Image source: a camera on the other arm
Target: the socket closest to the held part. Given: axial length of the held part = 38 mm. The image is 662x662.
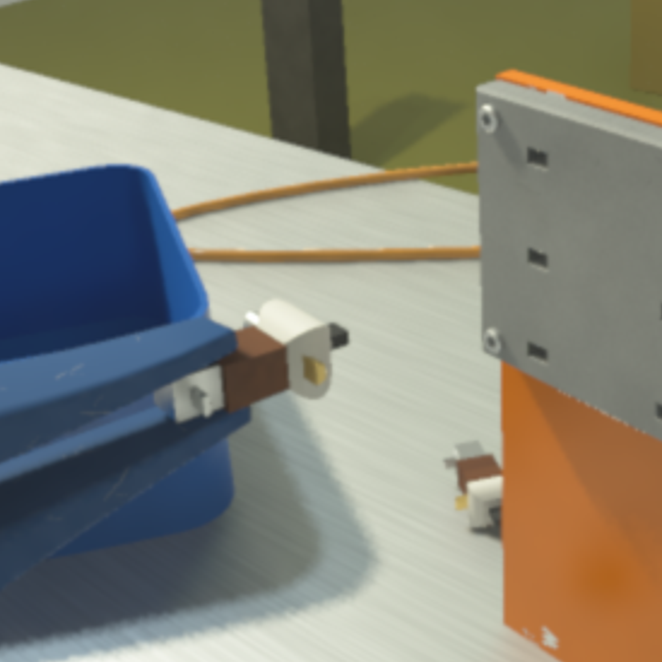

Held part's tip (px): (342, 332)
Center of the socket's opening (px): (537, 259)
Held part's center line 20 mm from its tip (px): (252, 363)
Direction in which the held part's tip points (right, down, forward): [0.77, -0.21, 0.60]
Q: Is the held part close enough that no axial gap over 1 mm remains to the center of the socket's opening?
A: No
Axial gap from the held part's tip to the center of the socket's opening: 50.0 mm
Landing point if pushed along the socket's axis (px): (529, 252)
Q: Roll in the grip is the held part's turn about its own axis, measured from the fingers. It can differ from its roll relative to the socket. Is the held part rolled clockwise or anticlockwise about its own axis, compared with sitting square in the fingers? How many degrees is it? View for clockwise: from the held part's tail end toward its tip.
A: Unclear from this view: probably between 28° clockwise and 8° anticlockwise. I'd look again from closer, or from another side.
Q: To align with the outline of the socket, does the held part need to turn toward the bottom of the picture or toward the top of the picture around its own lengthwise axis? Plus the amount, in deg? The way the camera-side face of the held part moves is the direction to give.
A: Hard to tell from this view: probably between 4° up and 32° down. I'd look again from closer, or from another side.
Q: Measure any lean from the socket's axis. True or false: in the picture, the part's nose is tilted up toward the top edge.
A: False
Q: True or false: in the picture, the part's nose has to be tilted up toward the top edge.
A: True
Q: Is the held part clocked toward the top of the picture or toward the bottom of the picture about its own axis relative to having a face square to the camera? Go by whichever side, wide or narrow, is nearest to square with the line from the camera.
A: Down
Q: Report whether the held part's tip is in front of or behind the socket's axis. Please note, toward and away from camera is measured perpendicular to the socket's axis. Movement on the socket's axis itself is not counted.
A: Behind
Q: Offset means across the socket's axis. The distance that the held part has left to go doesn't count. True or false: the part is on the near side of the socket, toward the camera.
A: False
